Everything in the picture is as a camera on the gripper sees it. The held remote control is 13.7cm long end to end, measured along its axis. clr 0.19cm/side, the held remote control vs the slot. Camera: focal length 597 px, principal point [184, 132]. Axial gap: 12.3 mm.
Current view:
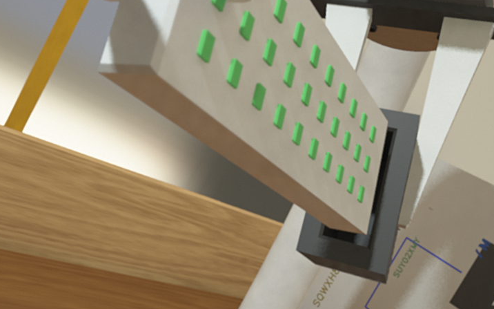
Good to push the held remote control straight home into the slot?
No. Tilt the held remote control's rear end 12 degrees right and 4 degrees toward the bottom of the picture, pivoting on its tip. Roll it 2 degrees clockwise, as seen from its rear end. Then slide it straight in.
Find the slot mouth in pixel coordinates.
[358, 182]
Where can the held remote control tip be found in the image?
[359, 175]
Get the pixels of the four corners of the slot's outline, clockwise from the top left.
[349, 122], [393, 130], [367, 246], [321, 234]
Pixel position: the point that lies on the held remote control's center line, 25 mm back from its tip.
[339, 154]
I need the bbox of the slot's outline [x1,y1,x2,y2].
[321, 122, 393, 246]
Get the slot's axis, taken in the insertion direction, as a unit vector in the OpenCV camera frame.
[0.31, 0.28, 0.91]
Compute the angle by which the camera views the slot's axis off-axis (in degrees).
12
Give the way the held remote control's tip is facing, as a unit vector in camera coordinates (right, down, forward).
[0.50, 0.33, 0.80]
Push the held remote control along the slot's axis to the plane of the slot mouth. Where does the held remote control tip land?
[361, 182]
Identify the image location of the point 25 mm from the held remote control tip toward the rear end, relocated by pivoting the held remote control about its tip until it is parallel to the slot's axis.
[356, 158]
